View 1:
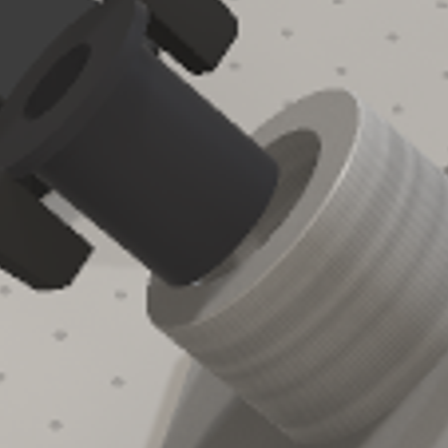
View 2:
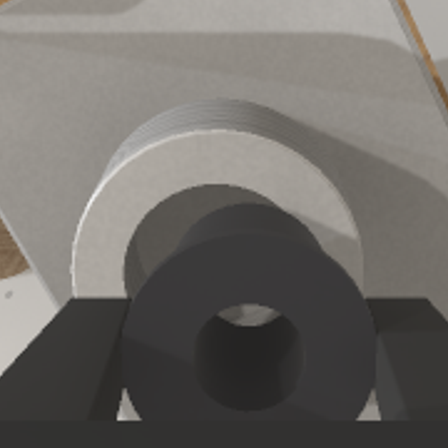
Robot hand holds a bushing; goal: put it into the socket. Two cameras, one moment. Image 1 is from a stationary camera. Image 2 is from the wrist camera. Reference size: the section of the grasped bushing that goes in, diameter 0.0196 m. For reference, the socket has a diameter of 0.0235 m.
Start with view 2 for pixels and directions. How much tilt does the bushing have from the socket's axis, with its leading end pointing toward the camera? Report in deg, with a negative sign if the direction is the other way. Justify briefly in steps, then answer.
If it were straight, the bushing would be seen about 18° from end-on
It's seen about 18° from end-on
Its tail end leans 18 - 18 = 0°
Final answer: 0
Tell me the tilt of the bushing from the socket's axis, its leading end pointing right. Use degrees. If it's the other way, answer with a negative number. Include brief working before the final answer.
Leading end at [248, 281]
20 mm back along its center line: [248, 337]
If it were straight, that would be at [248, 337]
The difference has a component of 0.0 px left
At about 9.31 px/mm, that's 0.0 / 9.31 = 0.0 mm
Its tail end leans asin(0.0 / 20) = 0° that way
Final answer: 0
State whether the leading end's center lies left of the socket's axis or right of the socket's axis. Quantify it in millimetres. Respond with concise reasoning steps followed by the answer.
Leading end at [248, 281], socket at [217, 276]
Gap along the axis ≈ 2.1 mm
Pushed straight in, it lands at [248, 276]
Its miss has a component of 31.3 px right
Scale that way ≈ 8.04 px/mm
Offset = 31.3 / 8.04 = 3.9 mm
Final answer: Right, 3.9 mm
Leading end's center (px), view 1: [220, 221]
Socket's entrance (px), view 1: [249, 206]
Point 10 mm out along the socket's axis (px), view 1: [189, 154]
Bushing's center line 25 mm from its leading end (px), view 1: [65, 89]
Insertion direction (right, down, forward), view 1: [0.74, 0.60, 0.32]
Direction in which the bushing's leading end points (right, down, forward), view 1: [0.74, 0.60, 0.32]
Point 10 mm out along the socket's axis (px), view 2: [215, 302]
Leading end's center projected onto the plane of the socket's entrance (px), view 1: [232, 232]
